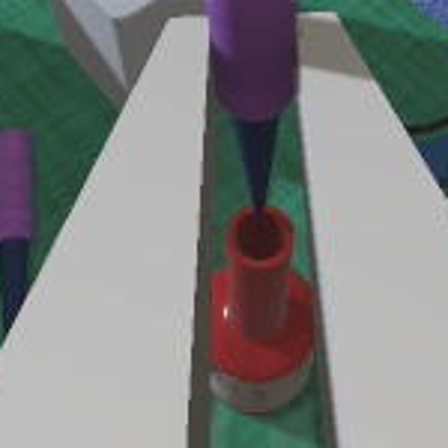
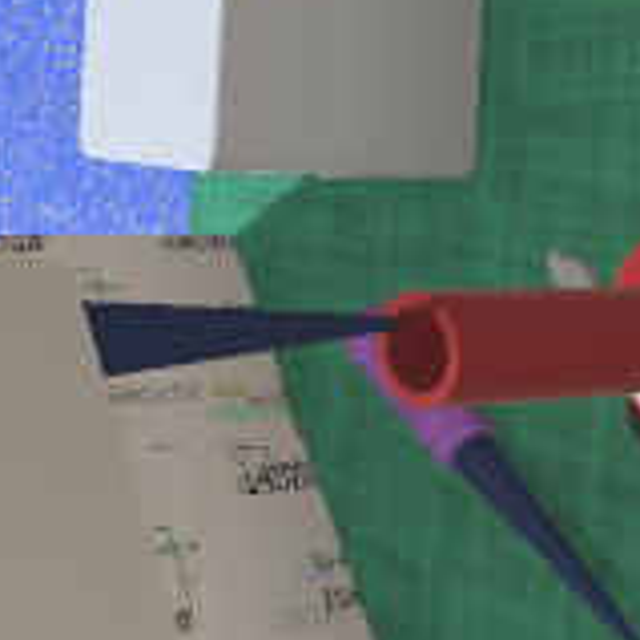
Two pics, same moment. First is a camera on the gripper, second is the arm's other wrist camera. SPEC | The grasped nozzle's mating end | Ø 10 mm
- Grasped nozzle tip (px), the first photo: (259, 213)
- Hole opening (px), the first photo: (259, 234)
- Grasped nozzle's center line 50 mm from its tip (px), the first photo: (255, 93)
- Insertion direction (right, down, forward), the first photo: [-0.02, 0.57, 0.82]
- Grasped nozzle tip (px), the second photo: (389, 323)
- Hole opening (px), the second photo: (416, 349)
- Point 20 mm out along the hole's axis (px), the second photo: (292, 355)
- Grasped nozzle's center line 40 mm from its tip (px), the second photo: (127, 337)
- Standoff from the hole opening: 1 mm
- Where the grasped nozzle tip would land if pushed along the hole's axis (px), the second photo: (398, 323)
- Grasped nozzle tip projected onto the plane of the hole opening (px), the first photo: (259, 215)

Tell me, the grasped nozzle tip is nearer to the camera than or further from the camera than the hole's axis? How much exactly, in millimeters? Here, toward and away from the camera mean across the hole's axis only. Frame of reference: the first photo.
Further, 4 mm

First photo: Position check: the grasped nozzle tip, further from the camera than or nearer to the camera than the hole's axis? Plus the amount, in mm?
Further, 4 mm

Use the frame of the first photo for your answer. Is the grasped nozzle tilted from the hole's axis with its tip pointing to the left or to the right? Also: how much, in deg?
Right, 1.4°

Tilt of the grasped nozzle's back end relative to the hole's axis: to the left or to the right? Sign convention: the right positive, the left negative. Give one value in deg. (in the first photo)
-1.4
